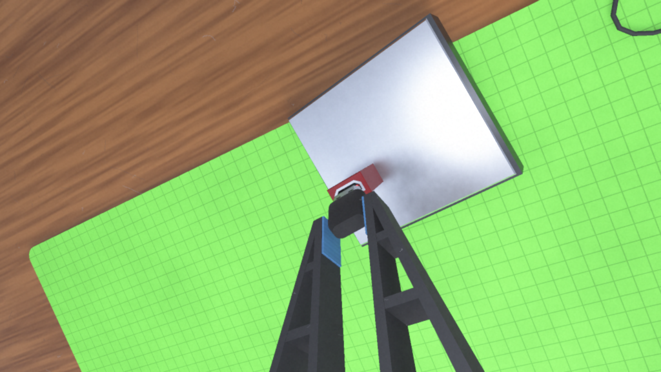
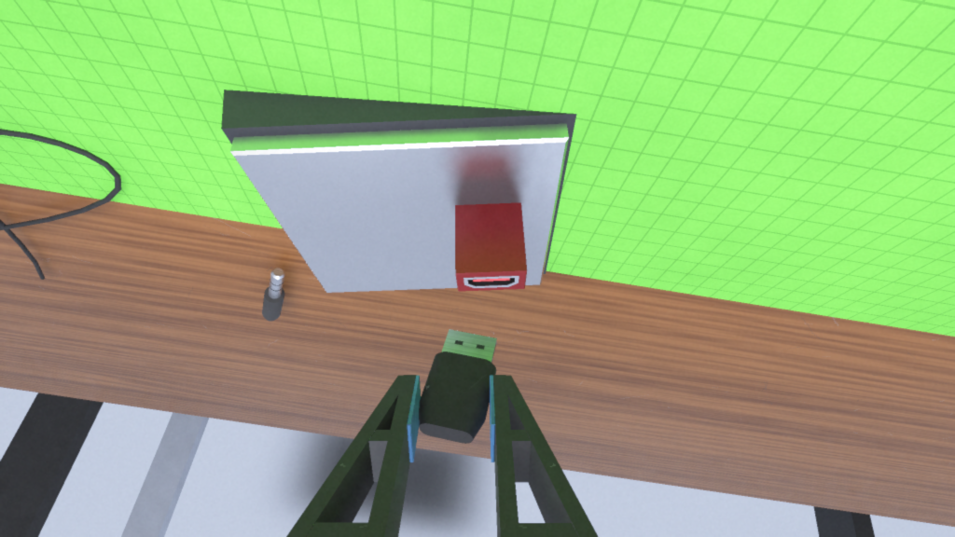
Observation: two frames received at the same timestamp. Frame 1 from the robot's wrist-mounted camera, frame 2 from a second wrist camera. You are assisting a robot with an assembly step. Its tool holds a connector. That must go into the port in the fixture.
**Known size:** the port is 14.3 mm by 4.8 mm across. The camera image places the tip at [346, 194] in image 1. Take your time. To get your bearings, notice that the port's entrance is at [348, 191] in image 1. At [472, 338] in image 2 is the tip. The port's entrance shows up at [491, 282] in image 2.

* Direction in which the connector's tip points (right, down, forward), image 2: [0.21, -0.67, 0.71]
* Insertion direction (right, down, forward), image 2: [-0.03, -0.88, 0.48]
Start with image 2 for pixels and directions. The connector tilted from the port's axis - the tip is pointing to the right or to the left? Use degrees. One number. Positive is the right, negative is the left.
13
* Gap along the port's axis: 18.0 mm
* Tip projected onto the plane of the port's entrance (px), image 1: [358, 186]
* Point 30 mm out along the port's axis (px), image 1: [325, 207]
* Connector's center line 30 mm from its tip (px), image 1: [349, 226]
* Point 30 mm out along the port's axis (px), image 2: [495, 378]
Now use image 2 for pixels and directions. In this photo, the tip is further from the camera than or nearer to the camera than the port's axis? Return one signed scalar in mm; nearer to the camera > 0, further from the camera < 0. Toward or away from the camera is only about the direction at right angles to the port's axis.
0.1
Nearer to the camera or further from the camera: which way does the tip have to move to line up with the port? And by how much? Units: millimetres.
Further, 0.1 mm
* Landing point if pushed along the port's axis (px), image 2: [471, 282]
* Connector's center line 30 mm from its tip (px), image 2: [446, 432]
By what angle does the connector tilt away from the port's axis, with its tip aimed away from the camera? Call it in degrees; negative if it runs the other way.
18
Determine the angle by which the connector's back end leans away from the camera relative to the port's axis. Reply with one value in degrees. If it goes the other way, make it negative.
-18
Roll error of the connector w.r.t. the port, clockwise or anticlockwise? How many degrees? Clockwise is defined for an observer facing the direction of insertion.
Clockwise, 2°
